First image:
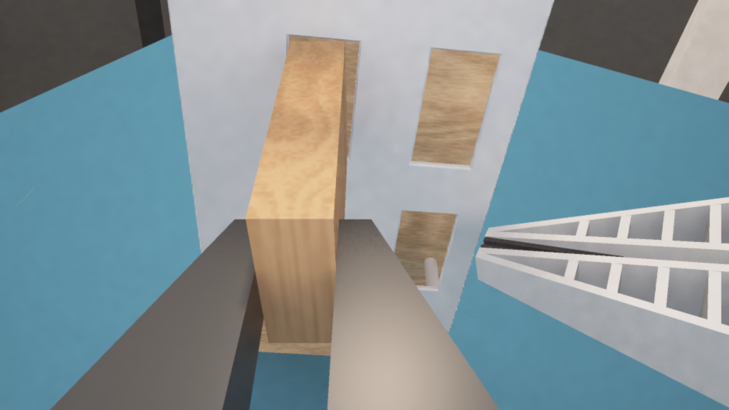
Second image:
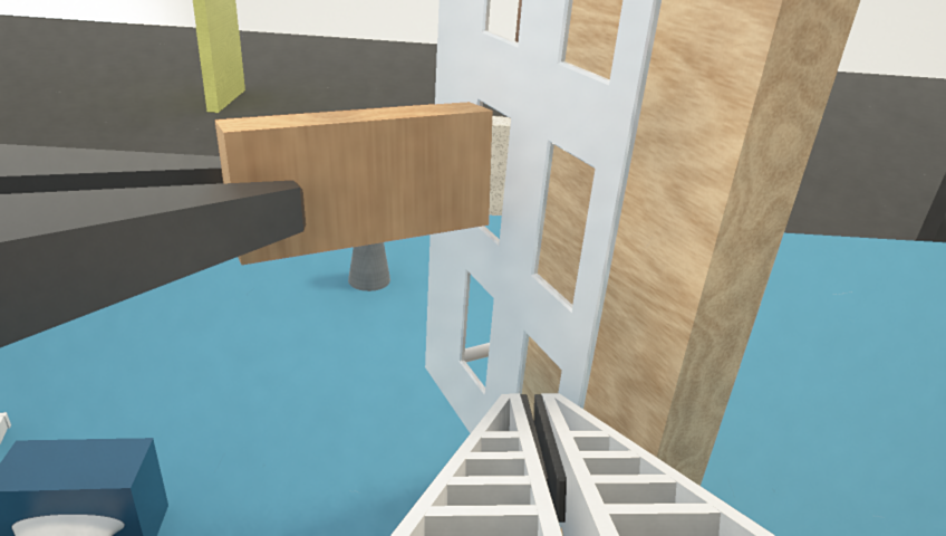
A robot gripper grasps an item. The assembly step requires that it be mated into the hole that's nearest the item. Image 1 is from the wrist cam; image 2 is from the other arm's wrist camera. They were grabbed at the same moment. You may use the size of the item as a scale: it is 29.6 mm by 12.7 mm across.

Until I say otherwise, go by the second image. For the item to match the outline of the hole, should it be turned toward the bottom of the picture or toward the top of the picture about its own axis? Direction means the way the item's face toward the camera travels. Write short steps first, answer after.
Across its tip, its midline runs from (477, 217) to (480, 106)
Matched to the hole, that would run from (475, 215) to (483, 107)
So it's rolled about 5° toward the top of the picture
Answer: down

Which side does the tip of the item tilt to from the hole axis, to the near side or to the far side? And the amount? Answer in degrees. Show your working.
If it were straight, the item would be seen about 63° from end-on
It's seen about 63° from end-on
Its tail end leans 63 - 63 = 0°
Answer: 0°

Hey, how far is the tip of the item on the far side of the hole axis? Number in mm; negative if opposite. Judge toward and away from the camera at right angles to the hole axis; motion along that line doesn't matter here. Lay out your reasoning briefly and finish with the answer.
The second image: tip at (479, 163), hole at (488, 172)
The first image: tip at (320, 98), hole at (320, 102)
Let g be the gap along the axis, d the offset away from the second image's camera, and s the offset downward in the second image
s ≈ -2.6 mm
In the second image it looks 2.1 mm out along the axis: 0.89 g + 0.46 d = 2.1
In the first image it looks -0.1 mm across the axis (right is positive): -0.89 d + 0.45 s = -0.1
Solving: g = 3.0 mm, d = -1.2 mm
Answer: -1.2

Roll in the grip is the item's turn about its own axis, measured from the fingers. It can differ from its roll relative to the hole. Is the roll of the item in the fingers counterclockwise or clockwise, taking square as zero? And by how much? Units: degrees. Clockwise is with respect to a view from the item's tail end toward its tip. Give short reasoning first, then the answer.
Across its tip, its midline runs from (477, 217) to (480, 106)
Square in the fingers, that would run from (477, 217) to (480, 106)
So it's rolled about 0°
Answer: 0°

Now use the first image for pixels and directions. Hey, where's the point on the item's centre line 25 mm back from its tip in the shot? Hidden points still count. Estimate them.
(313, 155)

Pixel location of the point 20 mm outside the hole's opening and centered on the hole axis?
(315, 146)

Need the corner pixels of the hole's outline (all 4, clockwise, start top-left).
(288, 36), (359, 42), (348, 159), (287, 154)

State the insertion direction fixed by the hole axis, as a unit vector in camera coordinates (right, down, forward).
[0.00, -0.64, 0.77]

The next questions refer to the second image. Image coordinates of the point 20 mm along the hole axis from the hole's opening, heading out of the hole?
(418, 181)

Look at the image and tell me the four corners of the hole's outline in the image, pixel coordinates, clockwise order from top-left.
(478, 100), (509, 119), (498, 243), (470, 218)

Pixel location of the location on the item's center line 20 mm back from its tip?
(407, 172)

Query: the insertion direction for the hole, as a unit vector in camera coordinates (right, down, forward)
[0.89, -0.17, 0.42]

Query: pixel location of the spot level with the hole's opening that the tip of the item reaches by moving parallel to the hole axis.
(489, 162)

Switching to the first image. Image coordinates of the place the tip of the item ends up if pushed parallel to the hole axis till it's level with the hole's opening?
(321, 92)
